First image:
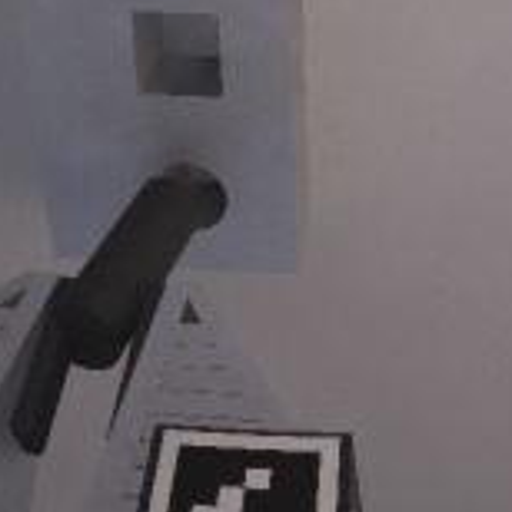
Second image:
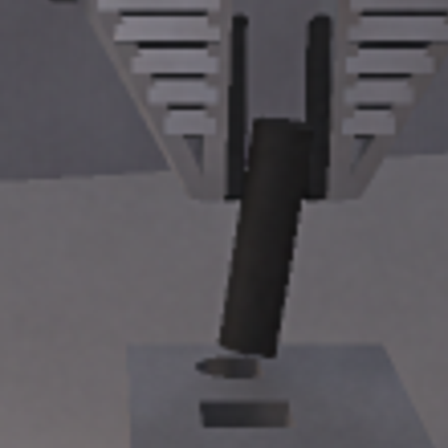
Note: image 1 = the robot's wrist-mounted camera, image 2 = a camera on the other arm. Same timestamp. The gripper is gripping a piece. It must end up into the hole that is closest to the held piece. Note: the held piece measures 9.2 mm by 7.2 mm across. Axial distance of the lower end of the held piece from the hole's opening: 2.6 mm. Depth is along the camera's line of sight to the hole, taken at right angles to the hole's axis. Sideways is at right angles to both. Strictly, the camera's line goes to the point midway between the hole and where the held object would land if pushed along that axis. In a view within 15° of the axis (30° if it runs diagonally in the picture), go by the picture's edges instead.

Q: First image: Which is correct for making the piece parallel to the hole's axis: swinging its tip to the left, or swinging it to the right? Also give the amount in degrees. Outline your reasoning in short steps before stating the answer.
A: Tip at (169, 206)
20 mm back along its center line: (111, 292)
If it were straight, that would be at (131, 291)
The difference has a component of 17.2 px to the left
At about 8.81 px/mm, that's 17.2 / 8.81 = 2.0 mm
Its tail end leans asin(2.0 / 20) = 6° that way, so its tip points to the right
Answer: Left, 6 degrees

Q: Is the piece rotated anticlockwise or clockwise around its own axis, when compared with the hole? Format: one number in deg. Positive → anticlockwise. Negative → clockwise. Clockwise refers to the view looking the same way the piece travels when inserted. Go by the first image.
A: +1

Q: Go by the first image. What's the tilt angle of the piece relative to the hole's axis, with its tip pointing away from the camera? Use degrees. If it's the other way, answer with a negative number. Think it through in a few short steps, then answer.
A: If it were straight, the piece would be seen about 33° from end-on
It's seen about 38° from end-on
Its tail end leans 38 - 33 = 5° further from the camera, so its tip points nearer to the camera
Answer: -5
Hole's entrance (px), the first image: (188, 197)
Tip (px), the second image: (252, 348)
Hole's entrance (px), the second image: (235, 367)
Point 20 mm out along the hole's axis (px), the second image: (241, 215)
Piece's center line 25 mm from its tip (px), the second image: (284, 155)
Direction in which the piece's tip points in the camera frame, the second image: [-0.12, 0.92, 0.38]
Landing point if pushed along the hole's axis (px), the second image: (252, 367)
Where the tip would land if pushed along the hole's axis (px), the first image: (173, 196)

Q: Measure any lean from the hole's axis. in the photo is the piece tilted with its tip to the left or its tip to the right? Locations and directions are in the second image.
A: left

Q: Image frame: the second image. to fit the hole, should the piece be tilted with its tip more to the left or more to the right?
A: right
